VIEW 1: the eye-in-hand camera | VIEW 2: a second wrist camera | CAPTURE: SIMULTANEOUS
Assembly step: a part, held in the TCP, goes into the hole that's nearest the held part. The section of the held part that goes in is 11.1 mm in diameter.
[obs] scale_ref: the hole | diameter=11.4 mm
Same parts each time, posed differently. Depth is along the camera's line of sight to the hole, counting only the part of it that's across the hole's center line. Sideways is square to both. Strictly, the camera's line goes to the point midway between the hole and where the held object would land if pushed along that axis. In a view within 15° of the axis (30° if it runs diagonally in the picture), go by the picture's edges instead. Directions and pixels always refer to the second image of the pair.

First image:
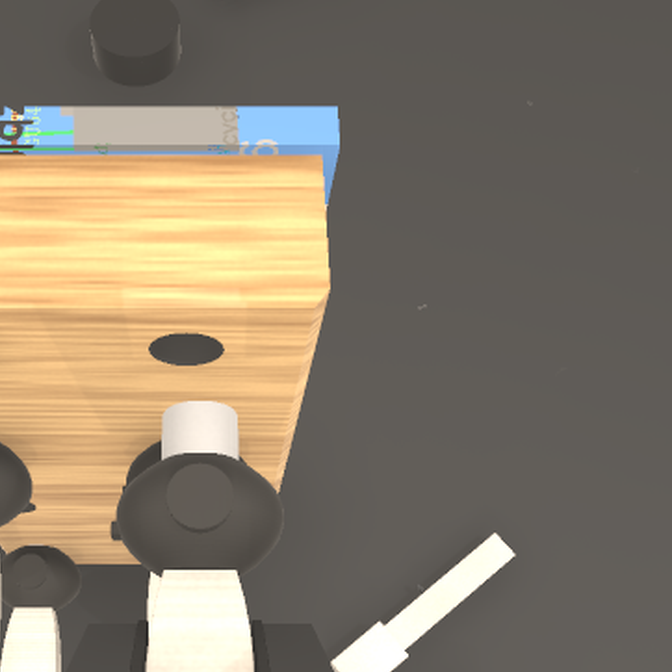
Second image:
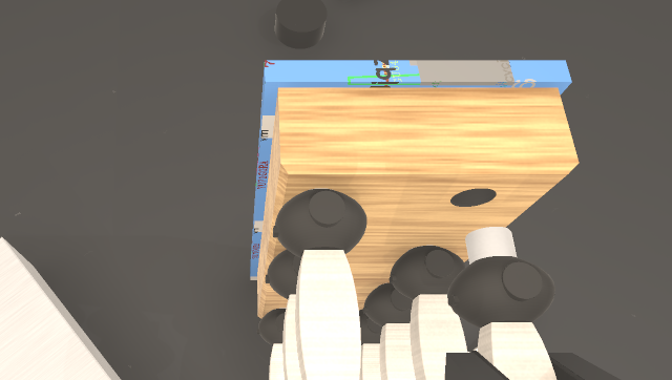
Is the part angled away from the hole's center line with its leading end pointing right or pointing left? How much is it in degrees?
0 deg
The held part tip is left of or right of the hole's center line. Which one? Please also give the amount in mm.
1.8 mm right
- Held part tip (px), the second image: x=487, y=234
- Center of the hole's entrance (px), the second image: x=473, y=197

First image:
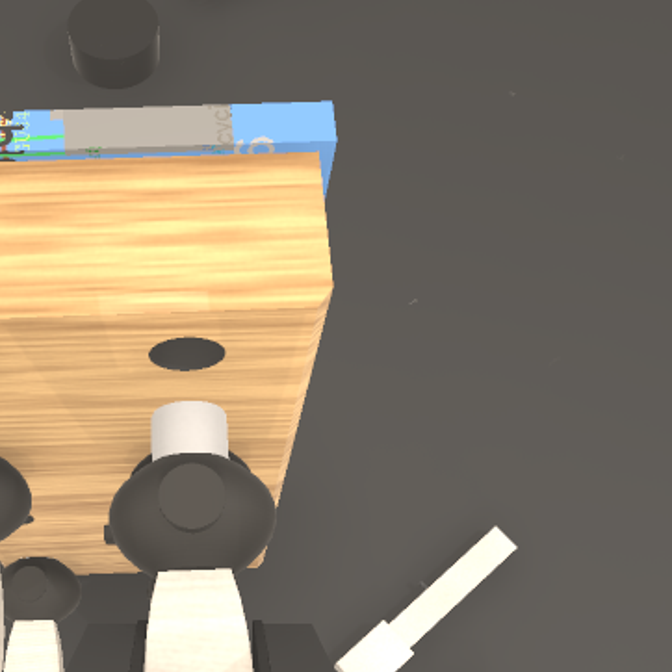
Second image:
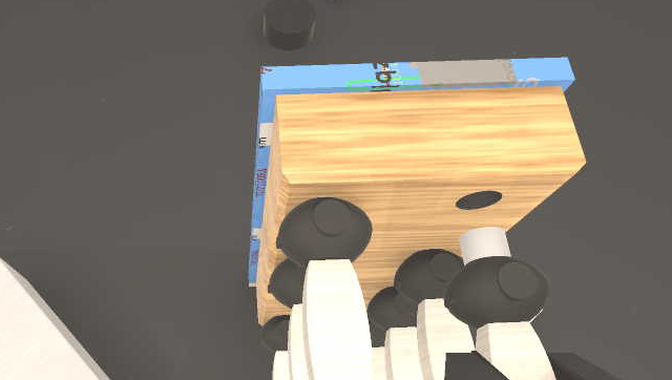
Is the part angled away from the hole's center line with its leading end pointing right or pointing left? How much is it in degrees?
0 deg
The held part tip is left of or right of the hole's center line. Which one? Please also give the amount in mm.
1.3 mm left
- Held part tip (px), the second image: x=481, y=234
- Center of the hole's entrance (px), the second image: x=478, y=200

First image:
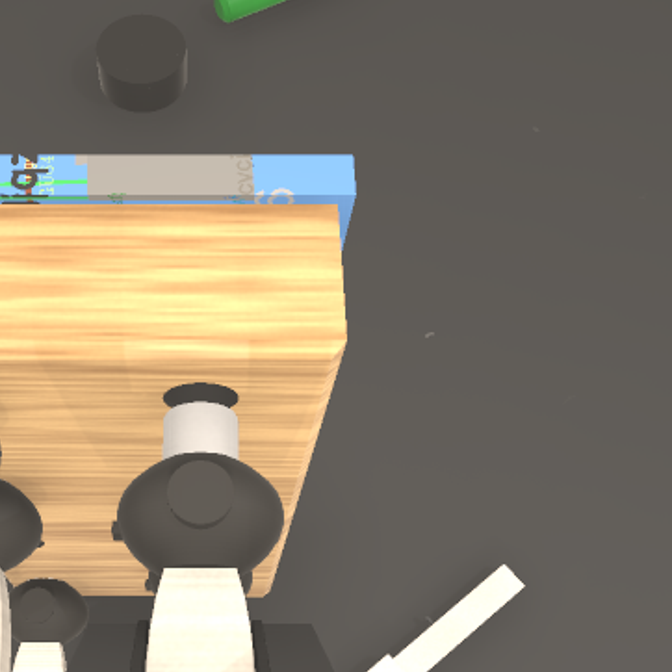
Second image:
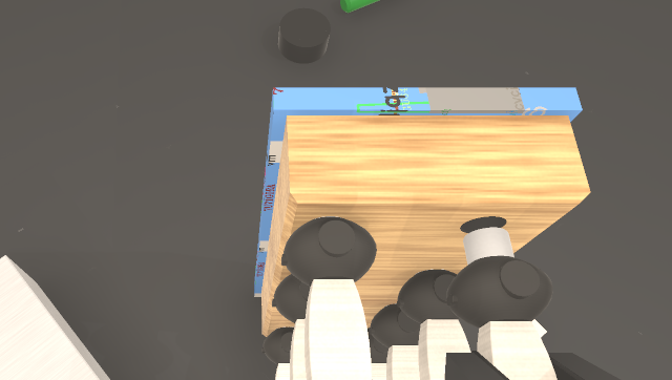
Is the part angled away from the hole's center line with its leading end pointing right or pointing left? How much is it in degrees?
1 deg left
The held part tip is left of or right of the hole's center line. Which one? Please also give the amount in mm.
0.0 mm
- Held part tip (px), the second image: x=485, y=236
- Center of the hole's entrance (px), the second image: x=483, y=225
